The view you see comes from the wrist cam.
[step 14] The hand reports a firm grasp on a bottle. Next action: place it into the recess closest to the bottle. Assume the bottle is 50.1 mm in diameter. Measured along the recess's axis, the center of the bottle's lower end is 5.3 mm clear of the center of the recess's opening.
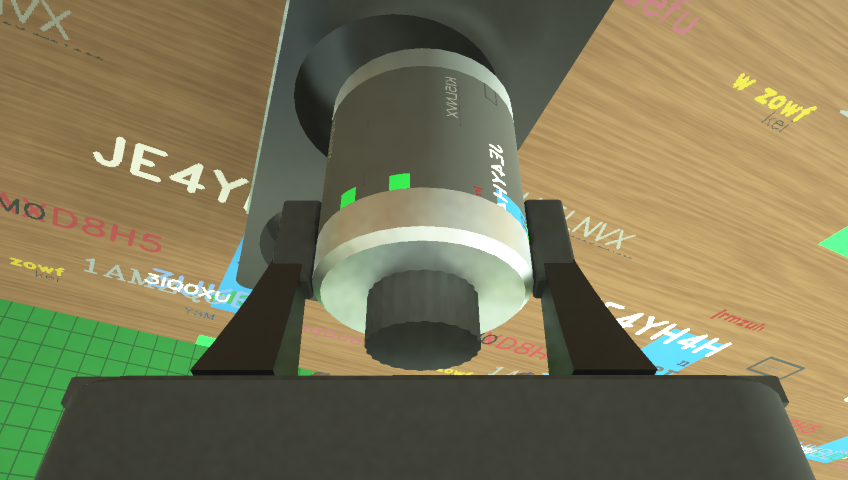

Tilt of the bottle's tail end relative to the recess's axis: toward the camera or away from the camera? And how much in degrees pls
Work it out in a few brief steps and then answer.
Leading end at (422, 117)
50 mm back along its center line: (422, 265)
If it were straight, that would be at (423, 256)
The difference has a component of 9.7 px away from the camera
At about 2.61 px/mm, that's 9.7 / 2.61 = 3.7 mm
Its tail end leans asin(3.7 / 50) = 4° that way, so its leading end points toward the camera
Final answer: Away, 4°
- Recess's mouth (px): (397, 108)
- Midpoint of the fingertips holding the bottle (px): (422, 209)
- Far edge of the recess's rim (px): (397, 181)
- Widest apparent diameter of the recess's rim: 207 px
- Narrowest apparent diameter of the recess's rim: 166 px
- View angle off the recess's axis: 38°
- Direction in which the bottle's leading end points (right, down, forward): [0.00, -0.81, 0.59]
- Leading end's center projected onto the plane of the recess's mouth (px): (422, 105)
